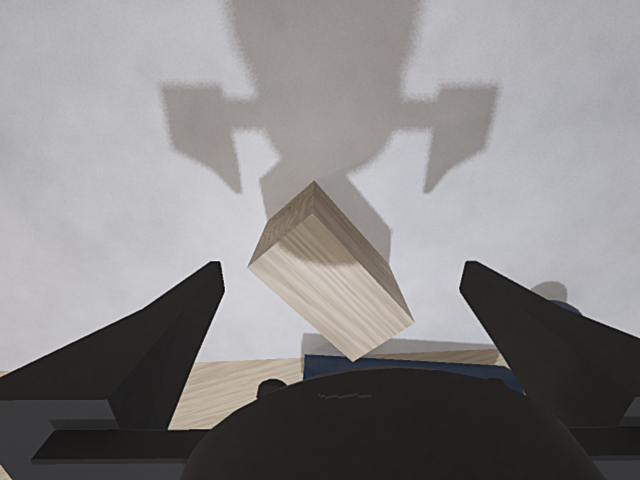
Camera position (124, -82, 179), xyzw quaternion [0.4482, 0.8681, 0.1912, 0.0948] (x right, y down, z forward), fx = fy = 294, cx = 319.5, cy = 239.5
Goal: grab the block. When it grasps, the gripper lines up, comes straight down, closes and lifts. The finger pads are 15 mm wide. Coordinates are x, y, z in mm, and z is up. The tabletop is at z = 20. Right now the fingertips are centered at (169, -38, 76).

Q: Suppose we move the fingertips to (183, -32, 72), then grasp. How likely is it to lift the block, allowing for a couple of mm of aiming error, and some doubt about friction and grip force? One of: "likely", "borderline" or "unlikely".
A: borderline

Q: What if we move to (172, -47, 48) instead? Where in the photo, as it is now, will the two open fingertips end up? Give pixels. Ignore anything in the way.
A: (219, 240) and (417, 239)

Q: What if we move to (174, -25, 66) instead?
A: (249, 286) and (462, 285)
